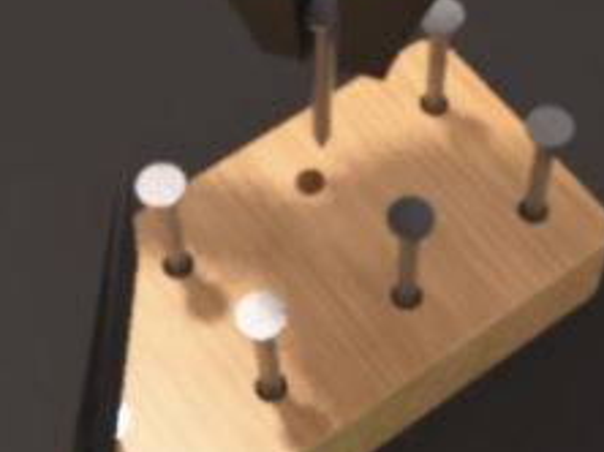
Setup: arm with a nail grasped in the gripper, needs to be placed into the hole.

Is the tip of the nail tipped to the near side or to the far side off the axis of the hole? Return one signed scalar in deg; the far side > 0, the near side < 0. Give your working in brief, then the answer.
If it were straight, the nail would be seen about 32° from end-on
It's seen about 32° from end-on
Its upper end leans 32 - 32 = 0°
Answer: 0
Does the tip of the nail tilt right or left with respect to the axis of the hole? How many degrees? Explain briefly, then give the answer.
Tip at (321, 148)
30 mm back along its center line: (322, 53)
If it were straight, that would be at (317, 52)
The difference has a component of 4.9 px right
At about 6.04 px/mm, that's 4.9 / 6.04 = 0.8 mm
Its upper end leans asin(0.8 / 30) = 2° that way, so its tip points left
Answer: Left, 2°
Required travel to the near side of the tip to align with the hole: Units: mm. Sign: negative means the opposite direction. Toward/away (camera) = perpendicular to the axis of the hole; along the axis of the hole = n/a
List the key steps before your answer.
Tip at (321, 148), hole at (310, 181)
Gap along the axis ≈ 7.3 mm
Pushed straight in, it lands at (322, 169)
Its miss has a component of 11.9 px to the far side
Scale that way ≈ 4.6 px/mm
Offset = 11.9 / 4.6 = 2.6 mm
Answer: 2.6
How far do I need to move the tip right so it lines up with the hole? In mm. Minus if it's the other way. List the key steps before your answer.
Tip at (321, 148), hole at (310, 181)
Gap along the axis ≈ 7.3 mm
Pushed straight in, it lands at (322, 169)
Its miss has a component of 12.6 px right
Scale that way ≈ 5.37 px/mm
Offset = 12.6 / 5.37 = 2.3 mm
Answer: -2.3
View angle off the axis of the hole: 31°
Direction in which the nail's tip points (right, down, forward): [0.00, 0.53, 0.85]
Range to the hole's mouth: 27.7 cm
